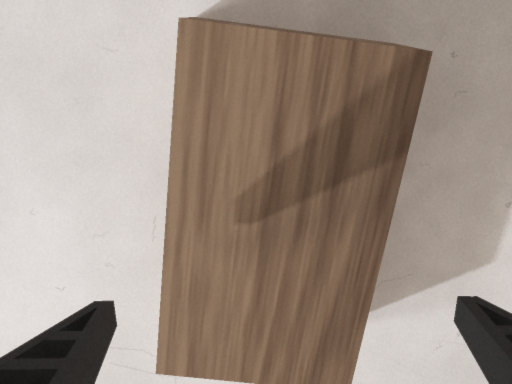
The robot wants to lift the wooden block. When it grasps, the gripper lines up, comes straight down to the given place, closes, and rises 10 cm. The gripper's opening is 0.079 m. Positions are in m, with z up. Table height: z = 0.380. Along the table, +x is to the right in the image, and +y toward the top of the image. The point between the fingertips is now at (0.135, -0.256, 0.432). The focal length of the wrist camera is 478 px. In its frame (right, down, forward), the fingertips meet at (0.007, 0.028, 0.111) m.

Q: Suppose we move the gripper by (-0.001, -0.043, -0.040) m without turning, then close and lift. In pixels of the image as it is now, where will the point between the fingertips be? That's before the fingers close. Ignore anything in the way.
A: (273, 349)

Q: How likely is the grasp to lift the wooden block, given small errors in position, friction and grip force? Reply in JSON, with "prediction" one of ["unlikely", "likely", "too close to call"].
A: {"prediction": "unlikely"}
